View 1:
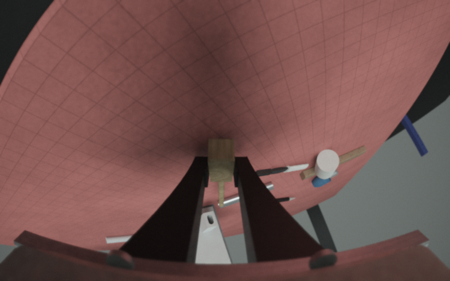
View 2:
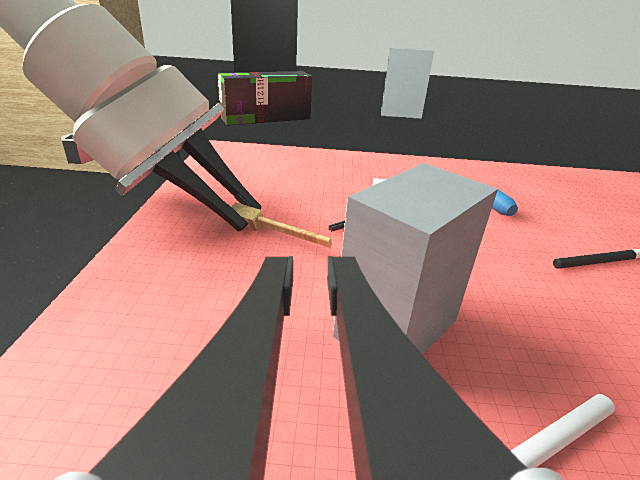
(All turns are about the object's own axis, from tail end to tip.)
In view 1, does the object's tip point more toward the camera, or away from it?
away
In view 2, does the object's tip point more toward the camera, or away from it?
toward
